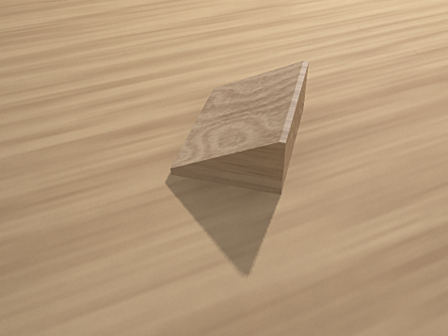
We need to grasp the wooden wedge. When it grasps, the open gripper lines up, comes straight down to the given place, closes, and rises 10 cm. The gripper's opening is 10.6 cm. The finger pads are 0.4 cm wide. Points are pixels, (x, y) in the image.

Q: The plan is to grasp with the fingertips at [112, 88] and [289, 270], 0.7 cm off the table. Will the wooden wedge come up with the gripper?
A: No
